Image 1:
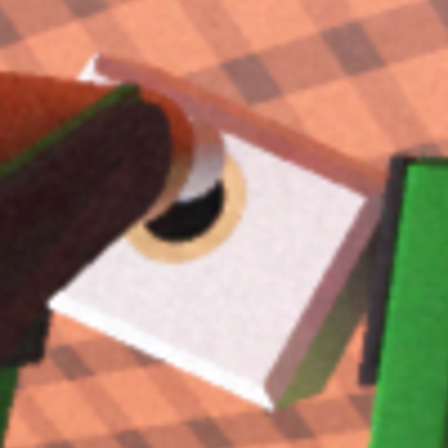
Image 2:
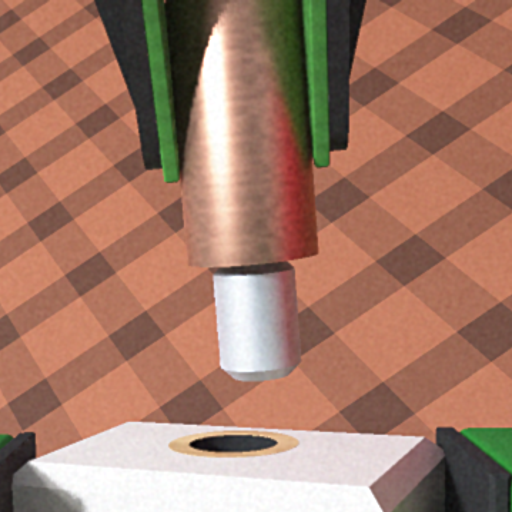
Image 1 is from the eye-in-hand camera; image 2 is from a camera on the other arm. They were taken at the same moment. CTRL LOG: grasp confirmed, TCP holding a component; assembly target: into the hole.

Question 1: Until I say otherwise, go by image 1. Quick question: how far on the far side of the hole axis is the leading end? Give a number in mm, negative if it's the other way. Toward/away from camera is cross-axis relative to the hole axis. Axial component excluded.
-3
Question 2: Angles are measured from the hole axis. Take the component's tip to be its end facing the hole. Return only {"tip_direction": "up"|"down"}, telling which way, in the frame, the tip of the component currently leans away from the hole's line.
{"tip_direction": "up"}
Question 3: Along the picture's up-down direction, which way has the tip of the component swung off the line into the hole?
Upward
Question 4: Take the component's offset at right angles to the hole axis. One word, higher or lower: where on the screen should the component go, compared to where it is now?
lower
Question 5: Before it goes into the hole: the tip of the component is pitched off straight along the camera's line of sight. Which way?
Toward the lens
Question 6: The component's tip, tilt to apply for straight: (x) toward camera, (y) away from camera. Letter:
y
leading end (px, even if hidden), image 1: [192, 158]
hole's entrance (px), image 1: [182, 201]
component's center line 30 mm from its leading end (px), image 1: [25, 154]
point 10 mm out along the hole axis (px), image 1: [140, 199]
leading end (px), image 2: [261, 375]
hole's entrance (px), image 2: [233, 443]
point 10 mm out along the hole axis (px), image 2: [230, 358]
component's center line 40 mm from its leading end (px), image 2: [234, 30]
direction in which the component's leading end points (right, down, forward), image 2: [0.10, 0.98, 0.16]
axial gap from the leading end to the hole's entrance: 7 mm
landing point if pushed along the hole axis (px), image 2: [263, 434]
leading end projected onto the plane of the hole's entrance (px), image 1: [219, 161]
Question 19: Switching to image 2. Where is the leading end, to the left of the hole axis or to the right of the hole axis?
right
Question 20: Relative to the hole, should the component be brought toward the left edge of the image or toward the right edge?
It should be brought toward the left edge.
